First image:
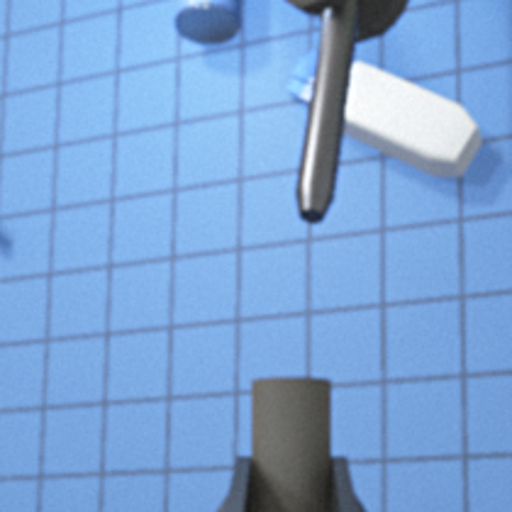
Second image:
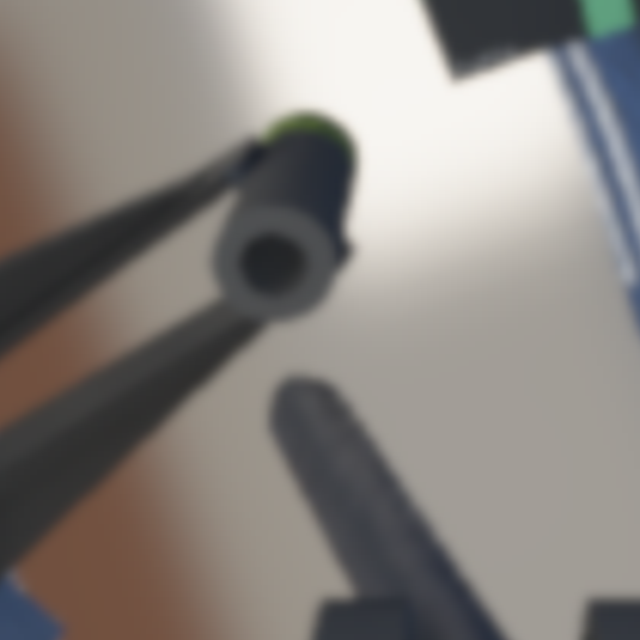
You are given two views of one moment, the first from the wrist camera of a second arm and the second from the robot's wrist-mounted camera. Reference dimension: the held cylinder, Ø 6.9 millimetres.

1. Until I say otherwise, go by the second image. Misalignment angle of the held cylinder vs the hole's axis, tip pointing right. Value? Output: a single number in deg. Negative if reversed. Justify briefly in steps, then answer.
Tip at [297, 398]
30 mm back along its center line: [398, 568]
If it were straight, that would be at [248, 617]
The difference has a component of 131.4 px right
At about 14.97 px/mm, that's 131.4 / 14.97 = 8.8 mm
Its back end leans asin(8.8 / 30) = 17° that way, so its tip points left
Answer: -17
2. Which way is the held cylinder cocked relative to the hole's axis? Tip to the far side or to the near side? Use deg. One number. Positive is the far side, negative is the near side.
+11
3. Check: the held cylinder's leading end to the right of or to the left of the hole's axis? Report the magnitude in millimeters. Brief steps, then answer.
Tip at [297, 398], hole at [273, 265]
Gap along the axis ≈ 28.5 mm
Pushed straight in, it lands at [328, 263]
Its miss has a component of 52.4 px right
Scale that way ≈ 9.65 px/mm
Offset = 52.4 / 9.65 = 5.4 mm
Answer: right, 5.4 mm
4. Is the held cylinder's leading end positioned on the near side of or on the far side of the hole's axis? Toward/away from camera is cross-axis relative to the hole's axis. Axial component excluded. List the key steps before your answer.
The second image: tip at [297, 398], hole at [273, 265]
The first image: tip at [311, 216], hole at [291, 380]
Let g be the gap along the axis, d the offset away from the second image's camera, and s the offset to the right in the second image
s ≈ 5.4 mm
In the second image it looks 10.1 mm out along the axis: 0.42 g + 0.91 d - 0.04 s = 10.1
In the first image it looks 27.9 mm out along the axis: 0.99 g + 0.09 d - 0.06 s = 27.9
Solving: g = 28.7 mm, d = -1.9 mm
Answer: near side
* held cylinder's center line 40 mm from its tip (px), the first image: [339, 32]
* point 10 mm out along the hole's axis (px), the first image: [291, 320]
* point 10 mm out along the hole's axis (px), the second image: [260, 306]
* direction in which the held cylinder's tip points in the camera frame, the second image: [-0.34, -0.42, 0.84]
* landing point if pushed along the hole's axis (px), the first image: [311, 383]
